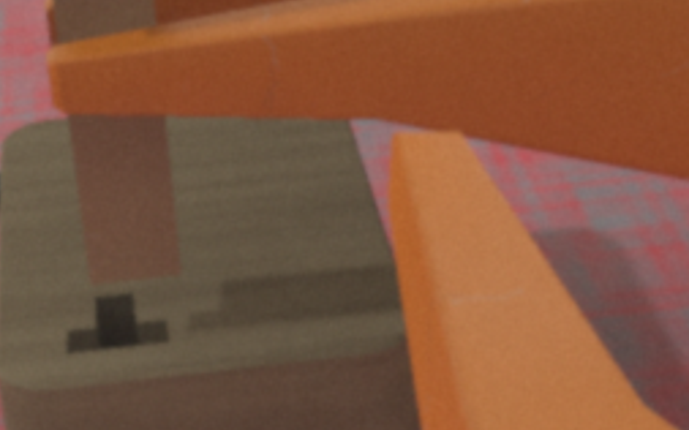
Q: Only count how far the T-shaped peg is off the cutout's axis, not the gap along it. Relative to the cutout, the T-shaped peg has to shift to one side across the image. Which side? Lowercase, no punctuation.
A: left
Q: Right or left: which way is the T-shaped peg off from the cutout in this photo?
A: It's off to the right.
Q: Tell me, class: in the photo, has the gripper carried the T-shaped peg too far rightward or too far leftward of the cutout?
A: It has carried it too far rightward.
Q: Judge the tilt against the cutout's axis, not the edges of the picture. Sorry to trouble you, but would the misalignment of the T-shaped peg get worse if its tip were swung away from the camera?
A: Yes
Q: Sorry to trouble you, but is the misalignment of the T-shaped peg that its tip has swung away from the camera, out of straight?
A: Yes
